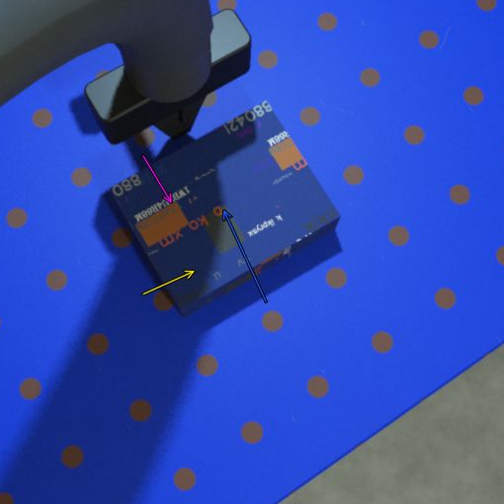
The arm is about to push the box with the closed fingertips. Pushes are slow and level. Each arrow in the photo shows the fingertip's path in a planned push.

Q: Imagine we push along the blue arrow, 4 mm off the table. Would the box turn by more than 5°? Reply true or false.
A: false
